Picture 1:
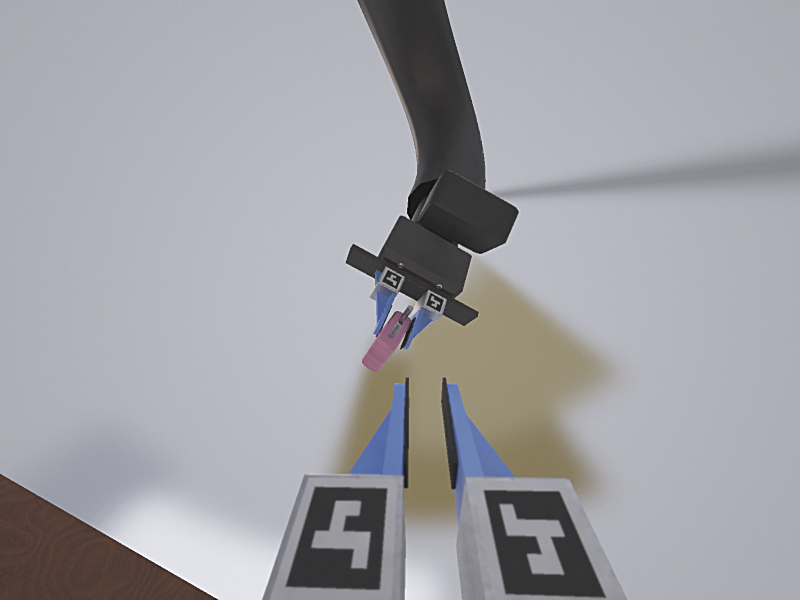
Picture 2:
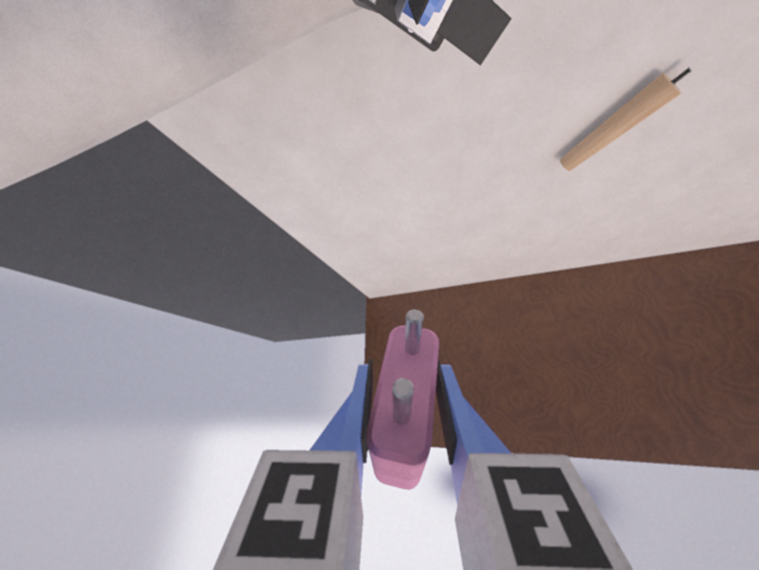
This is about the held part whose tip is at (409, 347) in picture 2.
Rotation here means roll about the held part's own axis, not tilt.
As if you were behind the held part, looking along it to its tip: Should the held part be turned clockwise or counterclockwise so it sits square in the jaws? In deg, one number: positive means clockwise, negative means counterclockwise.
11
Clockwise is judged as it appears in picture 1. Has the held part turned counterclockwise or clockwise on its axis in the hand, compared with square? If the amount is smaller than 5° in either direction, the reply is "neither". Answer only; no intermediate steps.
clockwise
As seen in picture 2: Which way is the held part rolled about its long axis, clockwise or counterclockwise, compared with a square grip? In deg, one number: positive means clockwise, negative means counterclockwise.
11
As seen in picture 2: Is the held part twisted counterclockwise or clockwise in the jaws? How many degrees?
11° clockwise
